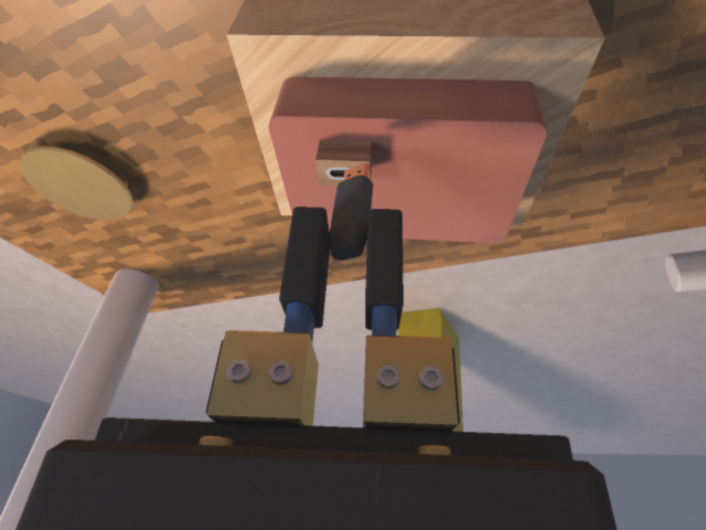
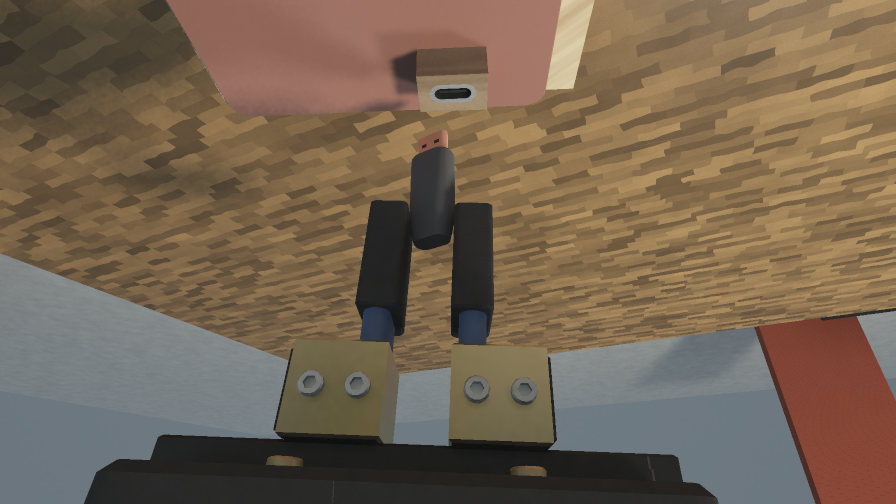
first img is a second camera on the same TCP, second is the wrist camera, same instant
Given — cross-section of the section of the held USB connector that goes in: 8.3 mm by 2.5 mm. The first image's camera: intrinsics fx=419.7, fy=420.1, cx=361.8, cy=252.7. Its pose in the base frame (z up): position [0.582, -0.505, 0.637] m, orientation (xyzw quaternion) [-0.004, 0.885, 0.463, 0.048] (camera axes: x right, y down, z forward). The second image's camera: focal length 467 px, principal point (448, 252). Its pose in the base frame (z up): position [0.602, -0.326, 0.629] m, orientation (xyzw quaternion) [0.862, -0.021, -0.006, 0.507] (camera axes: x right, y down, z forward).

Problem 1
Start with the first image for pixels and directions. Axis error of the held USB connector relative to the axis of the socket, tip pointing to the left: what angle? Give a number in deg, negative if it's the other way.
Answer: 0
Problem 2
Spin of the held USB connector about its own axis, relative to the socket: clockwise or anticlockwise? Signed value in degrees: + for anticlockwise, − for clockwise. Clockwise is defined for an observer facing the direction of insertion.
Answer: 28
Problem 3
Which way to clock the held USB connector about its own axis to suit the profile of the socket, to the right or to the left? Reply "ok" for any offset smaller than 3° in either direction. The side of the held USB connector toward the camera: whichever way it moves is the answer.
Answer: Right
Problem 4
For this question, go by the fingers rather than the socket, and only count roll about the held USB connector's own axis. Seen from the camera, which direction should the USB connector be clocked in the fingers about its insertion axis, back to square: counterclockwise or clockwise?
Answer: clockwise
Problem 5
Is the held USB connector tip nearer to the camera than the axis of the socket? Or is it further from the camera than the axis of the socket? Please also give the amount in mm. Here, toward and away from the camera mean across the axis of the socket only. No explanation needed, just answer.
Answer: Nearer, 9.1 mm
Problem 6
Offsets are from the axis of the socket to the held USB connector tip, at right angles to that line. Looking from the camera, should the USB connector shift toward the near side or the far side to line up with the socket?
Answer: Far side
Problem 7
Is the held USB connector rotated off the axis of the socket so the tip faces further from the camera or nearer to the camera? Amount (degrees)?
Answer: Further, 1°
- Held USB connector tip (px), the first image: (357, 168)
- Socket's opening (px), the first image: (343, 173)
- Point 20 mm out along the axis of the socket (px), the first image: (335, 221)
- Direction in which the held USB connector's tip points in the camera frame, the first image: [0.08, -0.82, 0.57]
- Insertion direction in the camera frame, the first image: [0.09, -0.82, 0.57]
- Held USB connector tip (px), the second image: (433, 136)
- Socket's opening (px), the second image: (452, 93)
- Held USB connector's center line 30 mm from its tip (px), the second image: (431, 237)
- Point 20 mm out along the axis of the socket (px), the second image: (454, 156)
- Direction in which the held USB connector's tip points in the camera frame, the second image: [-0.01, -0.88, 0.48]
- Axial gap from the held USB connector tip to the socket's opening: 6.1 mm
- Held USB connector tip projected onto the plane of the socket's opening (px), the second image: (433, 119)
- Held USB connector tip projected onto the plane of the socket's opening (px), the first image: (359, 154)
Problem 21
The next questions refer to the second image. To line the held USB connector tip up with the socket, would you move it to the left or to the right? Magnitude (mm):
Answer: Right, 5.1 mm
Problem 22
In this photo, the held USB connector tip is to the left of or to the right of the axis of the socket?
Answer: Left
